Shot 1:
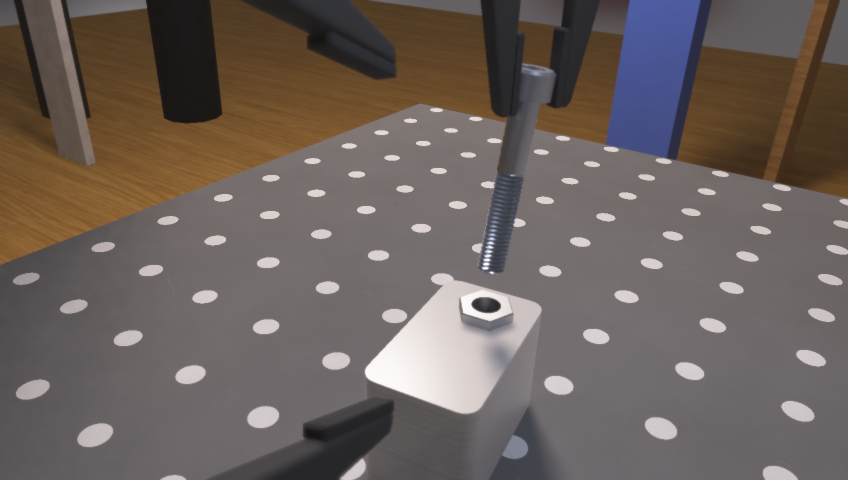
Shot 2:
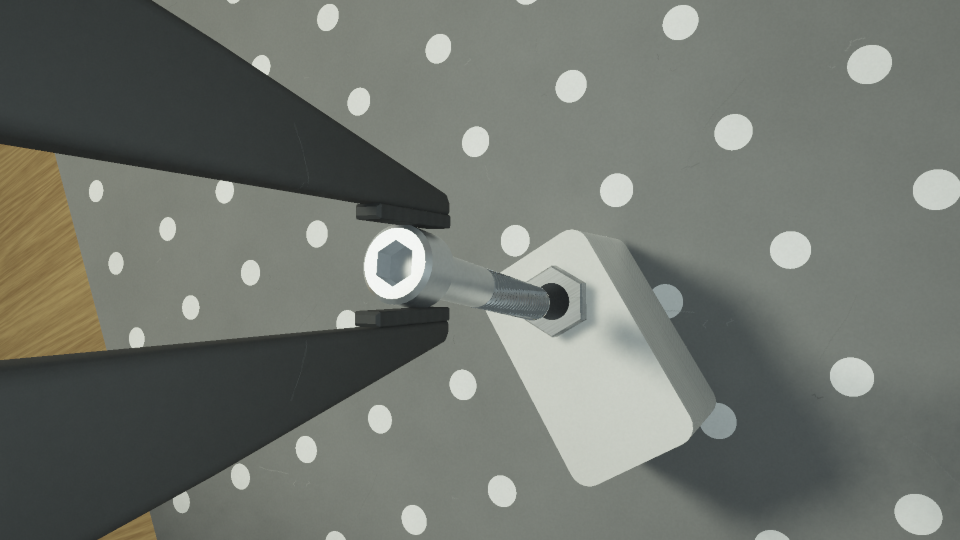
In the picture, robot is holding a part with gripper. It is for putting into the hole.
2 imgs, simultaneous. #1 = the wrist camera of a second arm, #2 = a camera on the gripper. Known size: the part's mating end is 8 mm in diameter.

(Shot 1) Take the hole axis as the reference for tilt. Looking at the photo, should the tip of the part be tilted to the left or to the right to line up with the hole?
To the right.

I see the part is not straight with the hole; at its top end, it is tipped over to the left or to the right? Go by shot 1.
It is tipped to the right.

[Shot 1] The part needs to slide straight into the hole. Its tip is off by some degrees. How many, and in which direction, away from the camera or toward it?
5 degrees, toward the camera.

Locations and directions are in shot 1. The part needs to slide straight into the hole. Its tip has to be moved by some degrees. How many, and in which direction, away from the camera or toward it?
5 degrees, away from the camera.

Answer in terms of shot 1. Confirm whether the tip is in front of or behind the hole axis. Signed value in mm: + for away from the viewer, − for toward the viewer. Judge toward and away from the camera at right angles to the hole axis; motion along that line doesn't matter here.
-0.5

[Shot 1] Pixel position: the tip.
(490, 268)

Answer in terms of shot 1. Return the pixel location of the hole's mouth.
(486, 304)

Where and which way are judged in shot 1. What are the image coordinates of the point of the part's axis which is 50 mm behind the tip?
(526, 95)

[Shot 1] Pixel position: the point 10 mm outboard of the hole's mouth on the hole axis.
(488, 276)

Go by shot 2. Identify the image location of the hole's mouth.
(551, 301)

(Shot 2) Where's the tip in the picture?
(534, 303)

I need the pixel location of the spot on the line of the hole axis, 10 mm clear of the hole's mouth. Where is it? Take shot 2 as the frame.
(536, 302)

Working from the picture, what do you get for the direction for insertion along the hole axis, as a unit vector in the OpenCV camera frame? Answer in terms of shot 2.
[0.45, 0.02, 0.89]

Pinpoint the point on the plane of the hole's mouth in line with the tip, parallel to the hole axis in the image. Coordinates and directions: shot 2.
(554, 301)

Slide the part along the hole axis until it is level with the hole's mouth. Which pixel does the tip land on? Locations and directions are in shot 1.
(487, 306)

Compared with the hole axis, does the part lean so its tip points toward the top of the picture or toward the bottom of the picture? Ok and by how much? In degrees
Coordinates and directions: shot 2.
Down, 8°

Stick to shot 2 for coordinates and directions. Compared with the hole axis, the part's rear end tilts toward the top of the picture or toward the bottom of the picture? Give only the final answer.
Up

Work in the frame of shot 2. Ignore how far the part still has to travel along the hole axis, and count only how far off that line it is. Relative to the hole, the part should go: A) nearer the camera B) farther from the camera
B

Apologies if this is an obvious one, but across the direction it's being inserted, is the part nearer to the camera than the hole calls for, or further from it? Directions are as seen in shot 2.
nearer
